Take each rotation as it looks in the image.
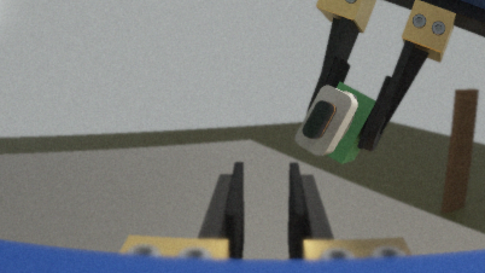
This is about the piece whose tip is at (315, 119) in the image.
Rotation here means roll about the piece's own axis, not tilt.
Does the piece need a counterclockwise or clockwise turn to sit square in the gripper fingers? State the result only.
counterclockwise
